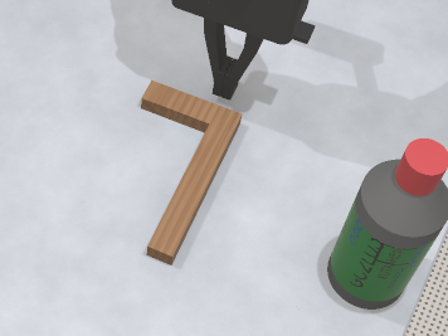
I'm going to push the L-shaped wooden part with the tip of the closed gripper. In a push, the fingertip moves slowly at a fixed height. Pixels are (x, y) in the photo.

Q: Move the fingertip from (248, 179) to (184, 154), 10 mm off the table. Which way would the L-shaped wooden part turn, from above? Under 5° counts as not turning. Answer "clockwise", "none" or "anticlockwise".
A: none

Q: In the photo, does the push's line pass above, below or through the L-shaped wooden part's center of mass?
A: Through it

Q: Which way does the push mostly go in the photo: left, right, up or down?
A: left
